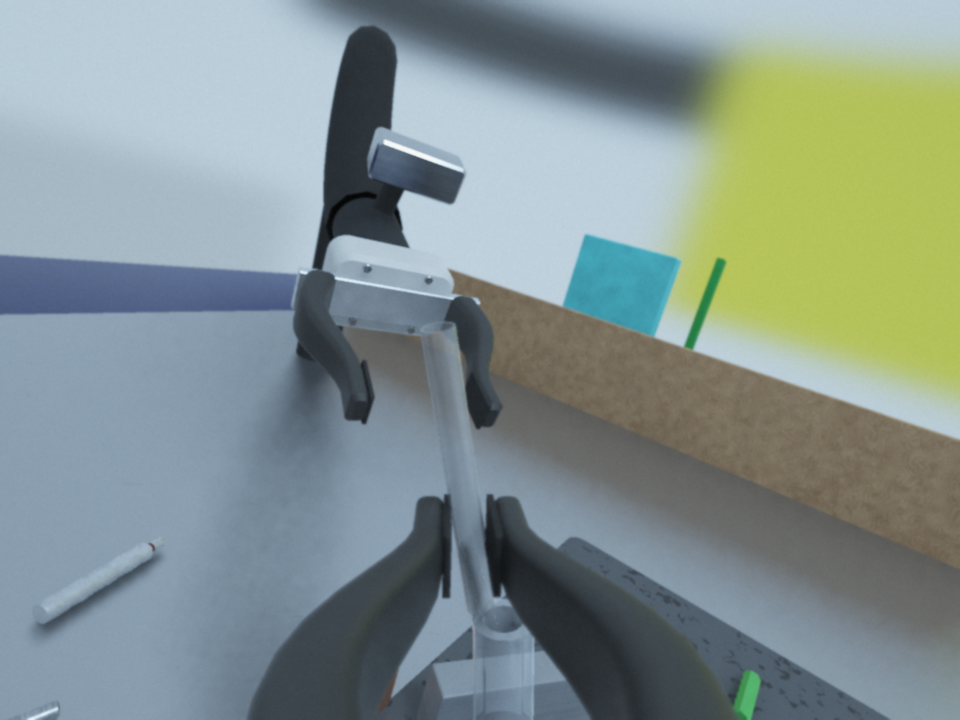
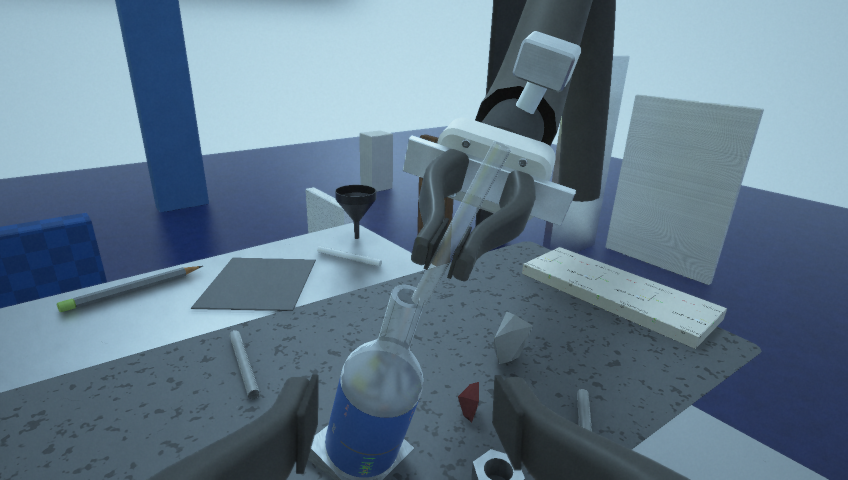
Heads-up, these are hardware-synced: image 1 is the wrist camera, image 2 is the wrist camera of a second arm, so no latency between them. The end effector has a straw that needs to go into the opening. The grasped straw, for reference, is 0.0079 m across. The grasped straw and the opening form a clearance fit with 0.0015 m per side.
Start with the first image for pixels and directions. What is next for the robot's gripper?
Tilt the straw's tail end 6.3 deg to the right and 10.7 deg further from the camera, pivoting on its tip. Shift the straw 6 mm to the right and 3 mm nearer to the camera. Then guide it straight in.
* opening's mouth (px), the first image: (503, 618)
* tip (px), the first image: (480, 604)
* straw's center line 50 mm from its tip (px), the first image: (456, 445)
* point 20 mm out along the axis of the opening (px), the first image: (503, 550)
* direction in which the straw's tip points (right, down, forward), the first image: [0.12, 0.94, 0.33]
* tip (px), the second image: (419, 301)
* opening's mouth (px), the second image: (408, 296)
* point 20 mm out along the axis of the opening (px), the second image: (419, 262)
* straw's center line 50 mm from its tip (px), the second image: (468, 209)
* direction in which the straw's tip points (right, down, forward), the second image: [-0.42, 0.82, 0.39]
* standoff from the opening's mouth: 2 mm
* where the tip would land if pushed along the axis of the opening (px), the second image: (418, 304)
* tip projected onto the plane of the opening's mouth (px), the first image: (480, 612)
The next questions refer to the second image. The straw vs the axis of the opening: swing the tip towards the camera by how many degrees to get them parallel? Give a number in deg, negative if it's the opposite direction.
-8.9
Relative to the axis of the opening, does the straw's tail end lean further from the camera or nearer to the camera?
further
